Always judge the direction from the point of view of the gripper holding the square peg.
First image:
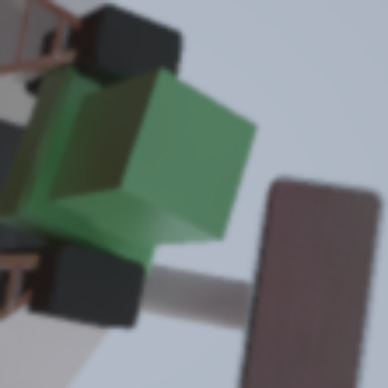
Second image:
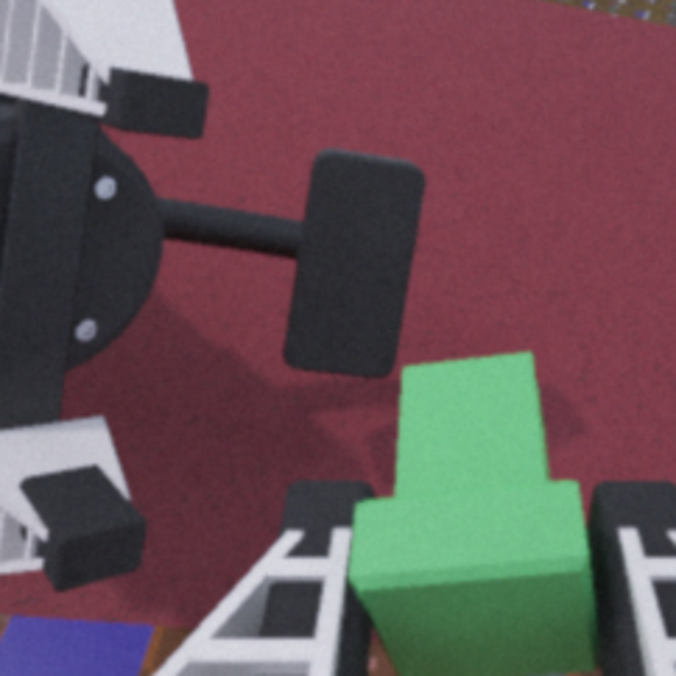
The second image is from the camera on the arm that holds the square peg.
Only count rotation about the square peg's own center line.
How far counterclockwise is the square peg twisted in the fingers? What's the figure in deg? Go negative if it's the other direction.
10
